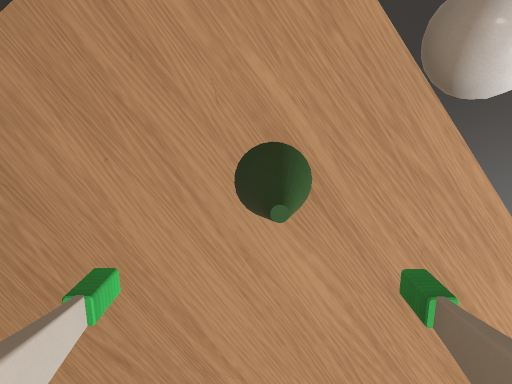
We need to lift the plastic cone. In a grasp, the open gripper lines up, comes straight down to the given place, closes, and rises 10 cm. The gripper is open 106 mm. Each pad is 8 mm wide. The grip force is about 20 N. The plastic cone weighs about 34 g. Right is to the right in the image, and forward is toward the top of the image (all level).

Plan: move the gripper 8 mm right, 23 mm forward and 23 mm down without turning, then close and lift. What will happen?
It's held firmly, and lifts cleanly.

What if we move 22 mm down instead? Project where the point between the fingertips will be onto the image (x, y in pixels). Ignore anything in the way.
(259, 257)

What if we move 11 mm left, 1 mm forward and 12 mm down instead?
(231, 264)

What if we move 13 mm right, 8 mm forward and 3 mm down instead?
(294, 258)

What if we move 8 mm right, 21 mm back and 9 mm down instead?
(278, 317)

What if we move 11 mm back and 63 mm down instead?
(259, 246)

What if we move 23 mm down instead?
(259, 256)
